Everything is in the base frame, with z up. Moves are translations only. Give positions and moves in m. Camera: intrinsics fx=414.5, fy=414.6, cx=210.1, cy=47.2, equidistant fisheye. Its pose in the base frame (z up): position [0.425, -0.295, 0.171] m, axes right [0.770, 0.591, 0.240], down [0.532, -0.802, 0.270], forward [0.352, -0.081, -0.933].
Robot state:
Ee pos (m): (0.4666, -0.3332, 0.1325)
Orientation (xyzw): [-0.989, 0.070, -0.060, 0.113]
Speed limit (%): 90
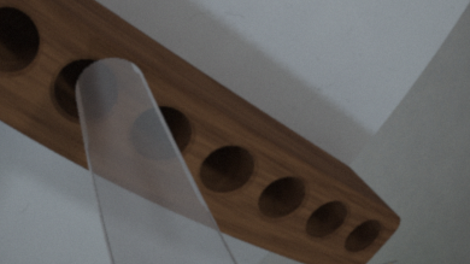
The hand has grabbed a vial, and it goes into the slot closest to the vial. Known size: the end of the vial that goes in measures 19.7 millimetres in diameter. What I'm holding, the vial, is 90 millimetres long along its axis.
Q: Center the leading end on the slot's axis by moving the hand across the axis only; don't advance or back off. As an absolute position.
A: (0.4635, -0.3421, 0.1325)
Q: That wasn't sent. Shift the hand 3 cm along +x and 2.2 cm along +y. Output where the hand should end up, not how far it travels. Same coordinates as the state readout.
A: (0.4966, -0.3112, 0.1325)
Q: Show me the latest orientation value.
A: [-0.989, 0.070, -0.060, 0.113]
